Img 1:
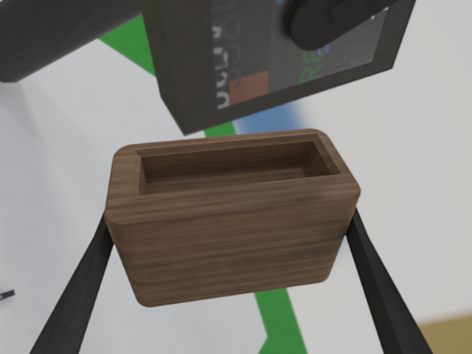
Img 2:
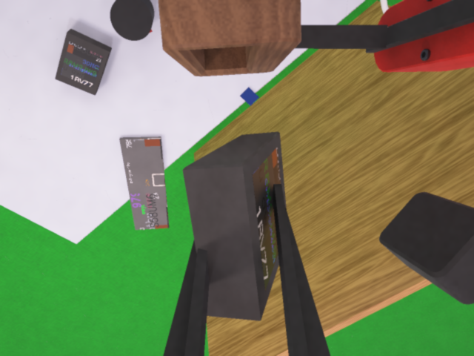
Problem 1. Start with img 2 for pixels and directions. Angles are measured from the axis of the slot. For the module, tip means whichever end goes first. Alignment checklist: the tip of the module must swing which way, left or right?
right

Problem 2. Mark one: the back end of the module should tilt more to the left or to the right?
left

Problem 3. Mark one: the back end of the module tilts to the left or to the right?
right

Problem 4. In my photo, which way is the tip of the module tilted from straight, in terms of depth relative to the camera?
Toward the camera

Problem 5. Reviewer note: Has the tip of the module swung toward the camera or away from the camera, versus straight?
The tip has swung 3° toward the camera.

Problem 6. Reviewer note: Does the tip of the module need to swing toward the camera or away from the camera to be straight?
The tip needs to swing 3° away from the camera.

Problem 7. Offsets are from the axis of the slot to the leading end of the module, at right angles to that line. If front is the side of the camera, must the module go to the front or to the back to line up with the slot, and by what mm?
To the back, 11.2 mm.

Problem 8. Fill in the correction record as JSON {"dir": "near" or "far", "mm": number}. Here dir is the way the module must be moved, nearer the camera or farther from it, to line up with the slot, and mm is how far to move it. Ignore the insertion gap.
{"dir": "far", "mm": 11.2}

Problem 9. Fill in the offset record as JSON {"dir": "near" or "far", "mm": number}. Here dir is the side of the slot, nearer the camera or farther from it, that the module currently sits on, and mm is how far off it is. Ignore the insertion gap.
{"dir": "near", "mm": 11.2}

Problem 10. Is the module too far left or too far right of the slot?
right

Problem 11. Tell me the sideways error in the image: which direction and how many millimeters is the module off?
Right, 4.7 mm

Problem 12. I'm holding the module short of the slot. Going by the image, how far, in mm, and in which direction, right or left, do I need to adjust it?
4.7 mm, left
